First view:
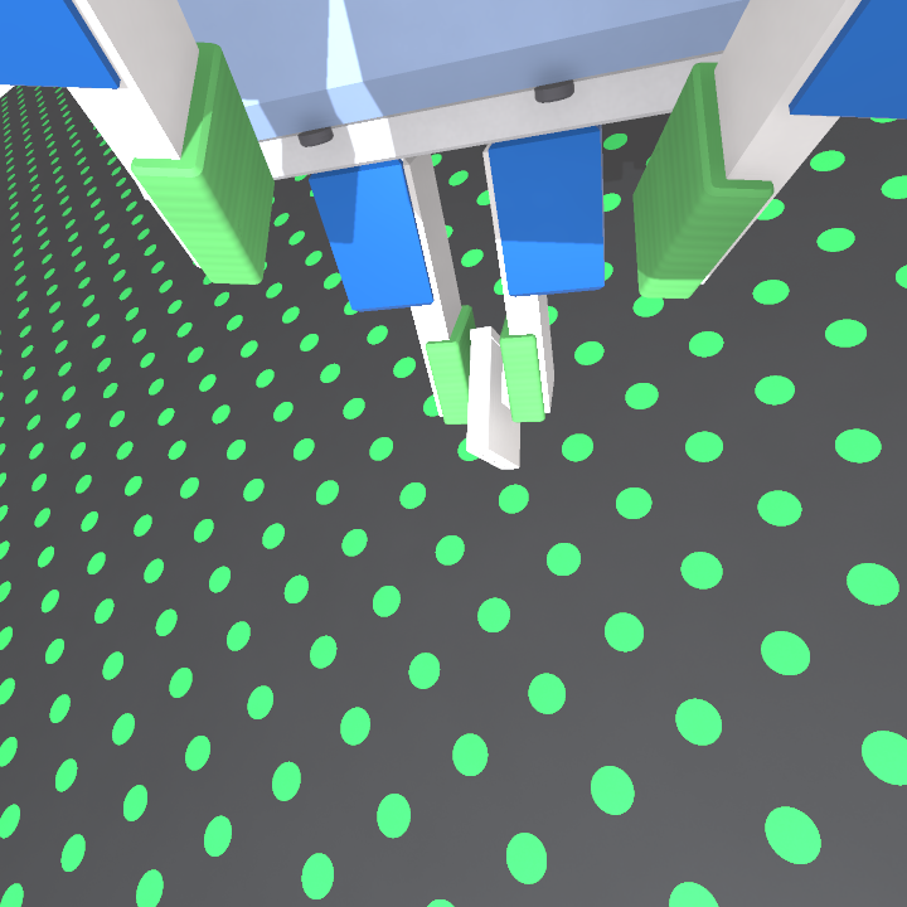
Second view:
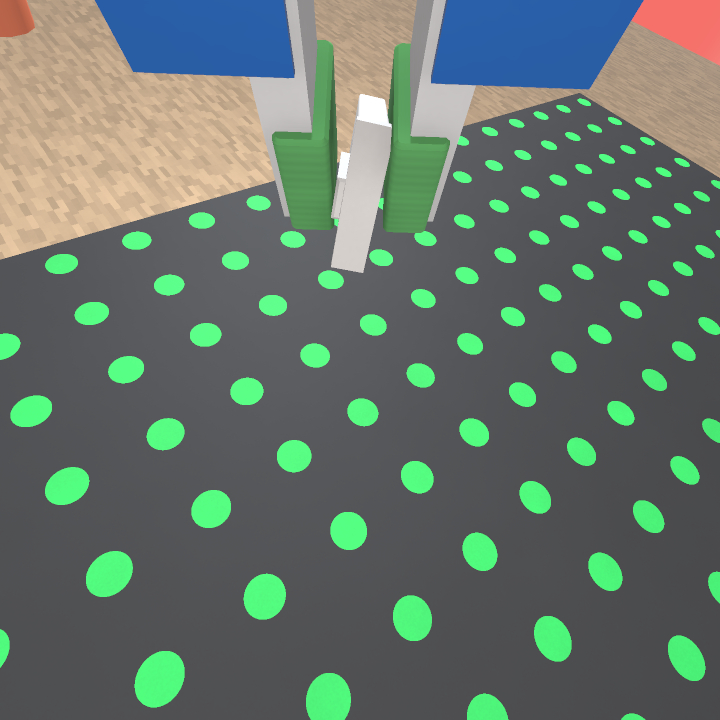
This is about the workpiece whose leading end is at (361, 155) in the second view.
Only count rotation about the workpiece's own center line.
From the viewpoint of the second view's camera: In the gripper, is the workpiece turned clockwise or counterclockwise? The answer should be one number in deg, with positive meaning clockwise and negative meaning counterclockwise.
10
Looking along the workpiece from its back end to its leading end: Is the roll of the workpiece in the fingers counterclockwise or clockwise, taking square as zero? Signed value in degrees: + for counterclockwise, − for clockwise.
-10
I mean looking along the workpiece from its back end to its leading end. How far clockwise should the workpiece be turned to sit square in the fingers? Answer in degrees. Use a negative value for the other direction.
-10
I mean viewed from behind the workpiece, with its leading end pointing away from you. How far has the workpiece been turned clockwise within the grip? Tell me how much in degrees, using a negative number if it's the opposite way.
10
